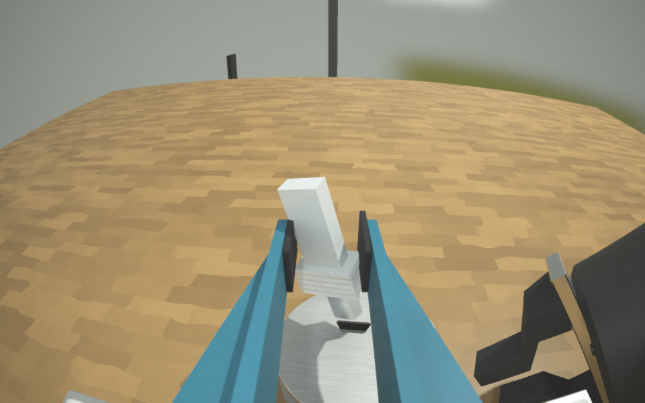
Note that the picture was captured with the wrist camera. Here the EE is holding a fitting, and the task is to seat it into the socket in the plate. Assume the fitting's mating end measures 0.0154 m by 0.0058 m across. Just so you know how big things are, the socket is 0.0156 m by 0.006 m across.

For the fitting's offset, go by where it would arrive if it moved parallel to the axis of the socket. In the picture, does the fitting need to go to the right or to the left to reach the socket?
It needs to go to the right.
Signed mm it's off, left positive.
3.9 mm
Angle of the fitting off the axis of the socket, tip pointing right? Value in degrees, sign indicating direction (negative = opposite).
15
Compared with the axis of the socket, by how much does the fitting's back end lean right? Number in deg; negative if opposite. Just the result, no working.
-15
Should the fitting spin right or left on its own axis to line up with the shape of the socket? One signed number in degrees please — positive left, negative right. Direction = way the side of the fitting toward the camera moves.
-18
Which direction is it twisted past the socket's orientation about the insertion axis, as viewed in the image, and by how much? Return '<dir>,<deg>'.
clockwise,18
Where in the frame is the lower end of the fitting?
(345, 314)
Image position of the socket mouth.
(353, 327)
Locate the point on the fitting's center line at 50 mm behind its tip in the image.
(316, 229)
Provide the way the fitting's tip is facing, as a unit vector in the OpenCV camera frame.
[0.26, 0.84, 0.47]
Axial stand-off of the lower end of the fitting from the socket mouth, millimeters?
9.4 mm
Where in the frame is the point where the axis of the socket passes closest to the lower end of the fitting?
(354, 315)
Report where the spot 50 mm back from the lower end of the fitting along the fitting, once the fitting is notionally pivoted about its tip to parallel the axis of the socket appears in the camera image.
(350, 227)
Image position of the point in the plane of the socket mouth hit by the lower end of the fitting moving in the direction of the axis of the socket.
(345, 326)
